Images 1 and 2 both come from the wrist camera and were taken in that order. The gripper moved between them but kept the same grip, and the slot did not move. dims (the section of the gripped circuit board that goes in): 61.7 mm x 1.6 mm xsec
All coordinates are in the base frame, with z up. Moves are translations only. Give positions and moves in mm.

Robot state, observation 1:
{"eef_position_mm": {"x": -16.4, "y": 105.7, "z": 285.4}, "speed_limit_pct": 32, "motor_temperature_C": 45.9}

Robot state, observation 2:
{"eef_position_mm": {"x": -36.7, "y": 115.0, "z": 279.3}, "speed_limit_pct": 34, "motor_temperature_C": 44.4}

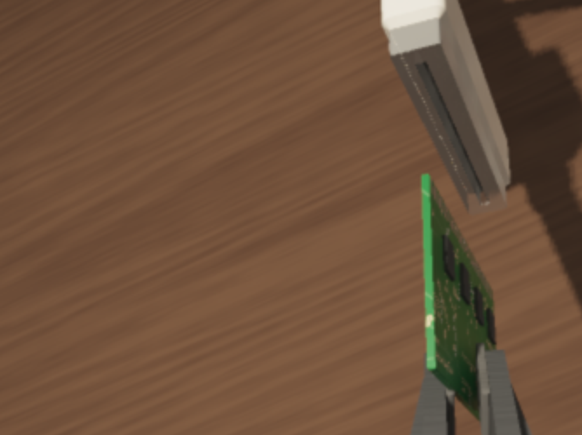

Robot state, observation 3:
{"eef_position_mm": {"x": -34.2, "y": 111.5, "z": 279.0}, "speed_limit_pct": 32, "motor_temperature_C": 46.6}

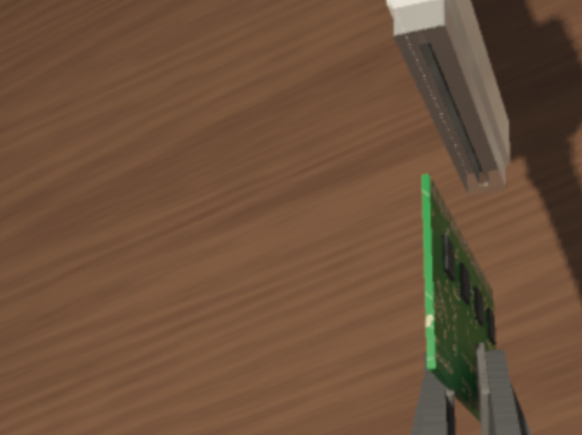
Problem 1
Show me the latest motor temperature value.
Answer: 46.6 C
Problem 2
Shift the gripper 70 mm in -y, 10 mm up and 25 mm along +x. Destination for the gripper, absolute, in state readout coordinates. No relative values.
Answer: {"x": -9.2, "y": 41.5, "z": 289.0}
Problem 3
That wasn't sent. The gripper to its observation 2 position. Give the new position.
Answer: {"x": -36.7, "y": 115.0, "z": 279.3}
